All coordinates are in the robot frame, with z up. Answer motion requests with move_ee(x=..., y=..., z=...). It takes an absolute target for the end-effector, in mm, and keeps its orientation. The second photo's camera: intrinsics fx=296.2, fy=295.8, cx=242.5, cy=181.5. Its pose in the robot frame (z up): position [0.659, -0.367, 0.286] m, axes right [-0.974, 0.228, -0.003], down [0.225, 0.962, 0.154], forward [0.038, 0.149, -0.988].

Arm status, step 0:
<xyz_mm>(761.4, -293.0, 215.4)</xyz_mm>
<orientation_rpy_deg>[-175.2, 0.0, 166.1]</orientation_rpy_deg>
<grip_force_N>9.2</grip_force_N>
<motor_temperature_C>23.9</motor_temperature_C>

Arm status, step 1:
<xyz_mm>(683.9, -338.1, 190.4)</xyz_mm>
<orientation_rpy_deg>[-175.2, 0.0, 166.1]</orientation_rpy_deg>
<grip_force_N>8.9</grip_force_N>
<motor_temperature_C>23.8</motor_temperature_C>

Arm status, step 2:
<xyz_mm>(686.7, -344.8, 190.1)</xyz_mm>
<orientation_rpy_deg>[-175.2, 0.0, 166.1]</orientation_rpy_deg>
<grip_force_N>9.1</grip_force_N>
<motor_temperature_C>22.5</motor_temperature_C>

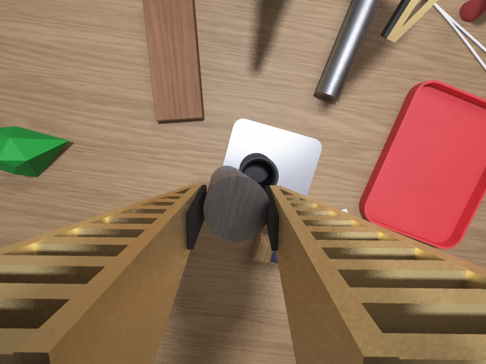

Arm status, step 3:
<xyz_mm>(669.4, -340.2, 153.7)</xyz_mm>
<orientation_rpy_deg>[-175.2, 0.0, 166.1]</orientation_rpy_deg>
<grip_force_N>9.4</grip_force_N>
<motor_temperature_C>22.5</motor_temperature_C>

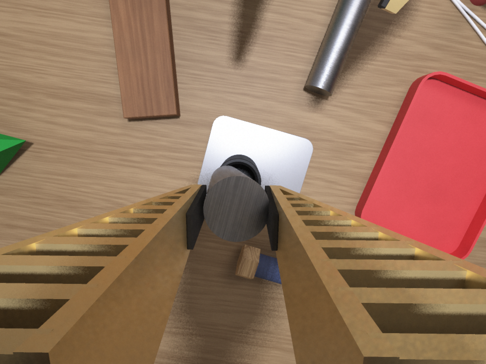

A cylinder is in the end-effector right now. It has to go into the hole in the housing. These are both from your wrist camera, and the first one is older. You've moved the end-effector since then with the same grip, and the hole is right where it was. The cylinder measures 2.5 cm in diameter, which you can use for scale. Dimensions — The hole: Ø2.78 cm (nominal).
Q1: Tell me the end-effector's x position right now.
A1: 669.4 mm
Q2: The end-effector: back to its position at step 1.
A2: move_ee(x=683.9, y=-338.1, z=190.4)
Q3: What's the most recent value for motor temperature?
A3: 22.5 C
